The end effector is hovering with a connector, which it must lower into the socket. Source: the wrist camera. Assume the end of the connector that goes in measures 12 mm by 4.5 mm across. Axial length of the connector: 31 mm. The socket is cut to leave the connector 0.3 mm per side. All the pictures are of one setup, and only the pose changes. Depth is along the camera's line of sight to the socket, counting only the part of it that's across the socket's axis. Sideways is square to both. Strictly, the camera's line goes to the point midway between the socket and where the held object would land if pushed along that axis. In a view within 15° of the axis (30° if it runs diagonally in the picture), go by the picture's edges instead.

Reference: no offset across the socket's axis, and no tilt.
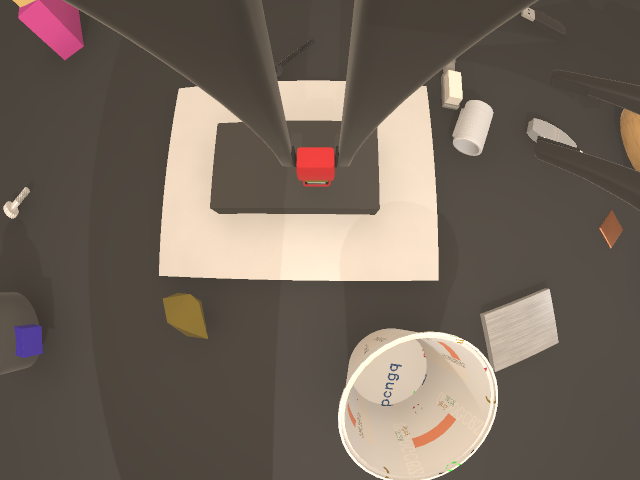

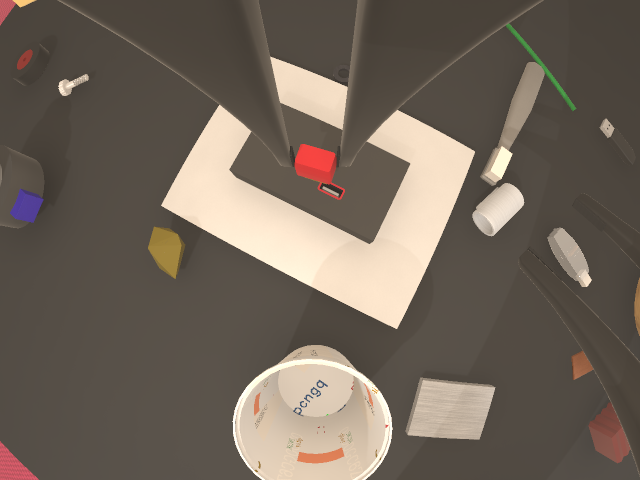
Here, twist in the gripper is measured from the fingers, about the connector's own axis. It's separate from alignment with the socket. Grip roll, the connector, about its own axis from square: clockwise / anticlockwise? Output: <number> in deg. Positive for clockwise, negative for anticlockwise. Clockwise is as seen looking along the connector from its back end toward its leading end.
+17.2
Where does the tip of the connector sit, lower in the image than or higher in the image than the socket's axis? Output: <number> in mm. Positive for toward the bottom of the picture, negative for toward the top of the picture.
-3.5
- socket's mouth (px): (331, 189)

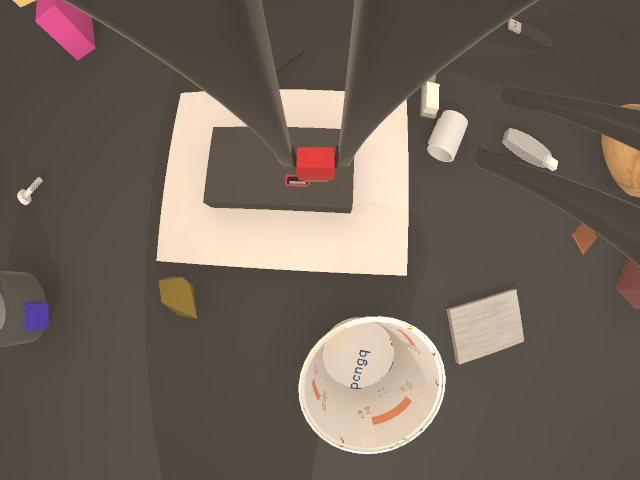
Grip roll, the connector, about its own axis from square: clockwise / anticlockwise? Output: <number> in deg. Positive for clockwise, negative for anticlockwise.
0.0
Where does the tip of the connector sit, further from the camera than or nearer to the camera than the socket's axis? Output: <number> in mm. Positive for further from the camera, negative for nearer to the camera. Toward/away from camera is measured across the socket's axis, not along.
-8.0
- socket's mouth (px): (297, 180)

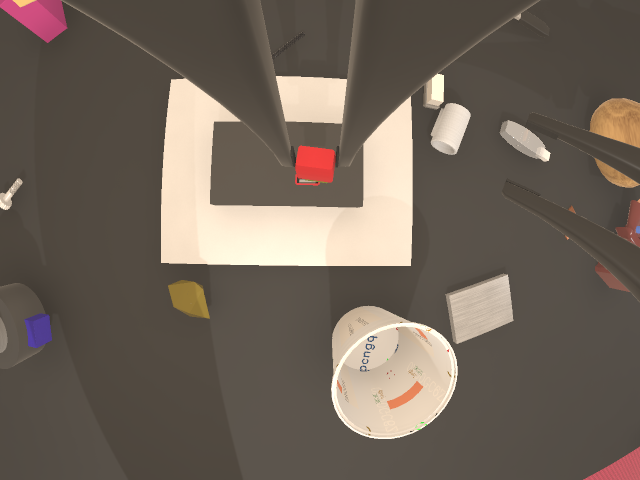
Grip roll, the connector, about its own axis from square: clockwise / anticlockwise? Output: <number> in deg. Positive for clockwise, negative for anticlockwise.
+7.6
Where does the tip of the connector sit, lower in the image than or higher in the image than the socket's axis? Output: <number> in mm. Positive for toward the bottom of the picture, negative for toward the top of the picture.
+2.3
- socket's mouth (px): (307, 179)

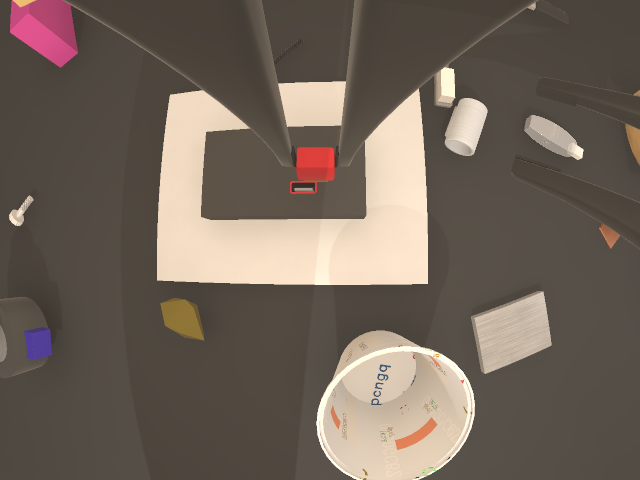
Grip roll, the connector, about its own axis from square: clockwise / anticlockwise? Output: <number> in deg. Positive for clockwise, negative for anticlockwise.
0.0
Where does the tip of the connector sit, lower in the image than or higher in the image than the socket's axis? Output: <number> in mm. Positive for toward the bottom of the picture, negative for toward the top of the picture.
-3.8
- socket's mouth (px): (303, 187)

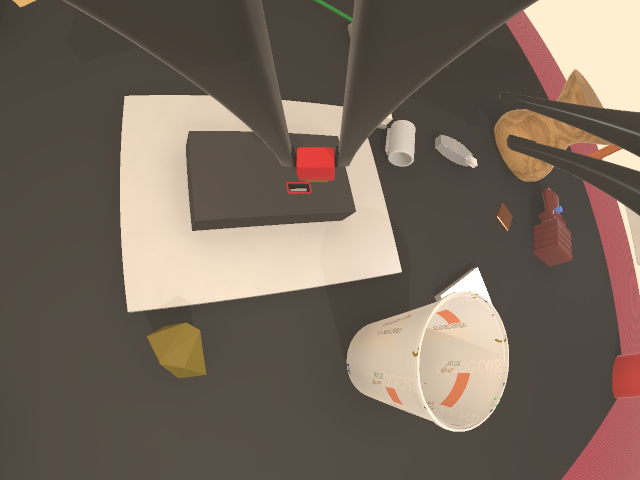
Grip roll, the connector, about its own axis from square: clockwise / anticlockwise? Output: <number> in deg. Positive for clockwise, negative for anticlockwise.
0.0
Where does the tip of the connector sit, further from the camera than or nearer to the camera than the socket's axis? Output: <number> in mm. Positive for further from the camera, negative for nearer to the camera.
+3.4
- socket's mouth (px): (299, 187)

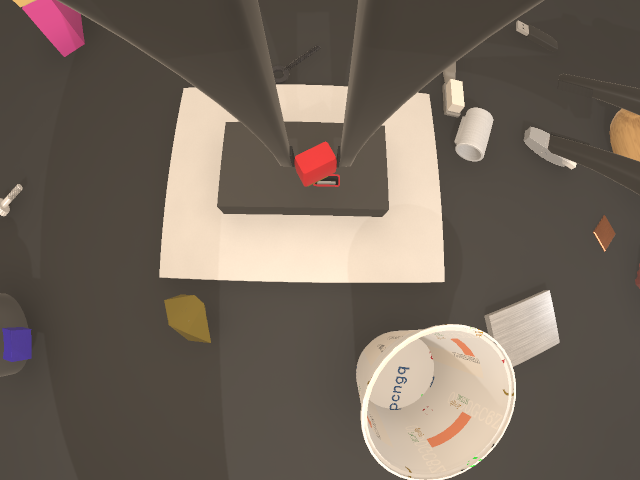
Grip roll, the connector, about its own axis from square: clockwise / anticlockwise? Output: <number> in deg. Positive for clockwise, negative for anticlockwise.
-28.3
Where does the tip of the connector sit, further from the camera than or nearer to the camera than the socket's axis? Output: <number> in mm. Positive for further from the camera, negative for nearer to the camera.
-0.9
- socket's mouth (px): (326, 180)

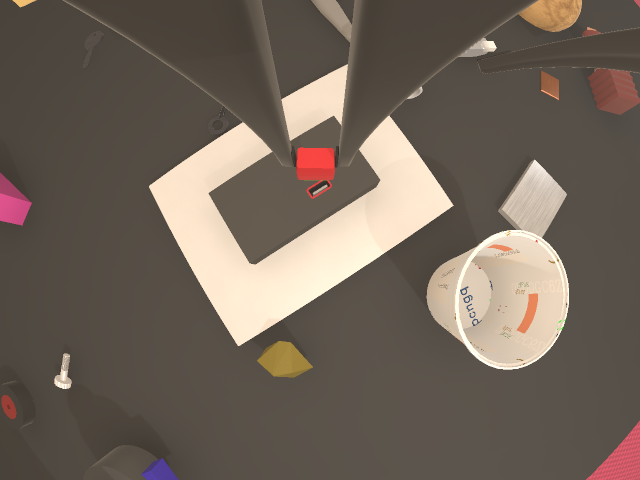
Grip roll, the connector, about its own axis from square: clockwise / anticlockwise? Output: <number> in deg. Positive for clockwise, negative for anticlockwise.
0.0
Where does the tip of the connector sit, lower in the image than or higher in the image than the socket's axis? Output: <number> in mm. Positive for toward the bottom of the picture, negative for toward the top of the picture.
0.0
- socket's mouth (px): (319, 188)
